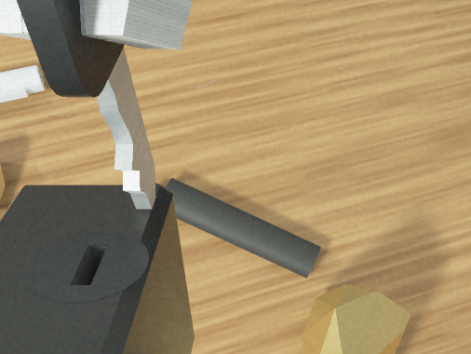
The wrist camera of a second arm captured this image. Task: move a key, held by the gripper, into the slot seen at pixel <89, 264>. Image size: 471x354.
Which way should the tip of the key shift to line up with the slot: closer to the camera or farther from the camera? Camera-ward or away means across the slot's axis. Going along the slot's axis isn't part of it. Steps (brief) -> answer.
Tip at (146,203), slot at (89,264)
Gap along the axis ≈ 0.4 mm
Pushed straight in, it lands at (146,206)
Its miss has a component of 46.7 px farther from the camera
Scale that way ≈ 4.68 px/mm
Offset = 46.7 / 4.68 = 10.0 mm
Final answer: closer

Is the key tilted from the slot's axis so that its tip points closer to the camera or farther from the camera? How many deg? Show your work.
If it were straight, the key would be seen about 59° from end-on
It's seen about 49° from end-on
Its rear end leans 59 - 49 = 10° closer to the camera, so its tip points farther from the camera
Final answer: farther, 10 deg

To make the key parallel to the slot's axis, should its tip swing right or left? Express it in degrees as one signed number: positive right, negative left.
-5
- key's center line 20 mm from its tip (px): (104,60)
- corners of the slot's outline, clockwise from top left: (88,245), (107,245), (90,285), (70,285)
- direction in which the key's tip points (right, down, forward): [0.02, 0.67, 0.75]
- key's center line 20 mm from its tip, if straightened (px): (116,44)
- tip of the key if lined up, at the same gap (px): (88,261)
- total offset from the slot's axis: 12.6 mm
